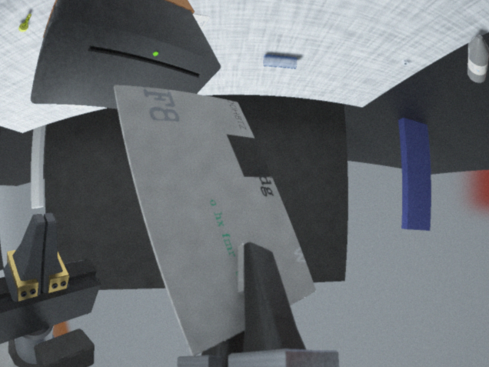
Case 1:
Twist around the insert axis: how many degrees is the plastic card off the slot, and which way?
6°, counterclockwise

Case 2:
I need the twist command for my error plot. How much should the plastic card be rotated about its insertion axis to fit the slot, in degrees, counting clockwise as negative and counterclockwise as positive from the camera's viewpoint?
-6°

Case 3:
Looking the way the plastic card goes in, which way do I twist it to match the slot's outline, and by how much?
Clockwise, 6°

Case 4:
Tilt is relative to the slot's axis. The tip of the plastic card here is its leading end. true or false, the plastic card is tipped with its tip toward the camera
true

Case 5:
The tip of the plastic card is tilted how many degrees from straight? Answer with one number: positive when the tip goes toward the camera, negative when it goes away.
+2°

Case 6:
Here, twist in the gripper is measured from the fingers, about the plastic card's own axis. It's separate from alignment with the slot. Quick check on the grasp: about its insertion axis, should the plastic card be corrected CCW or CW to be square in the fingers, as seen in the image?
CW

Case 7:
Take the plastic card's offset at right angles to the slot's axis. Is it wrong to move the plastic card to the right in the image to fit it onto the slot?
Yes

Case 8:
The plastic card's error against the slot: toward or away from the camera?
Away

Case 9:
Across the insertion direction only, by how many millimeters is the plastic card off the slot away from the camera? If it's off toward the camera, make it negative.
+1.0 mm
